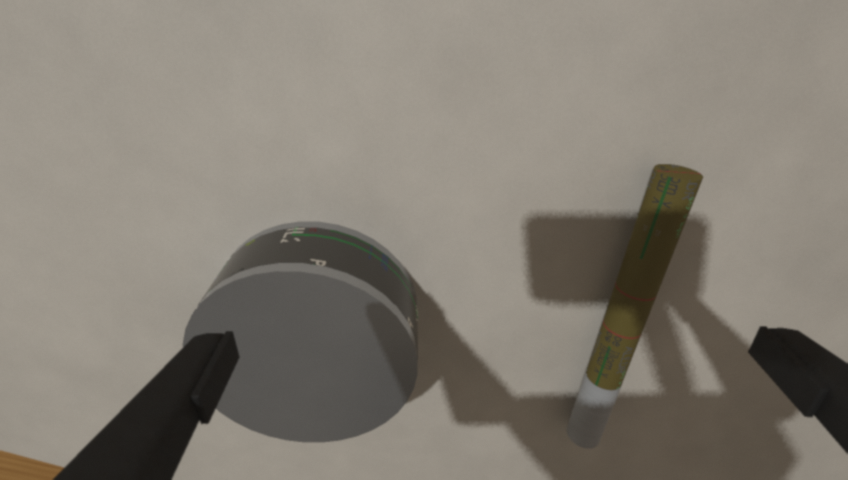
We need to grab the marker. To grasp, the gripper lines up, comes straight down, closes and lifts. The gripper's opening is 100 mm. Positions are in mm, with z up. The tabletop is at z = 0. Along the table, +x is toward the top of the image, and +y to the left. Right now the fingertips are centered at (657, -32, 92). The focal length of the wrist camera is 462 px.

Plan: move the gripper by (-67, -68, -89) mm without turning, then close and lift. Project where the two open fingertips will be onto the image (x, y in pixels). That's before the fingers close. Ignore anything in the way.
(495, 317) and (723, 315)

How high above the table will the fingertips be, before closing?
3 mm

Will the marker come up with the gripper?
Yes

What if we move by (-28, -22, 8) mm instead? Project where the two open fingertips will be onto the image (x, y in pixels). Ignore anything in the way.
(355, 469) and (832, 463)

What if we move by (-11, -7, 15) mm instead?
(262, 449) and (824, 442)

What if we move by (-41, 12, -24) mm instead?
(252, 394) and (606, 390)
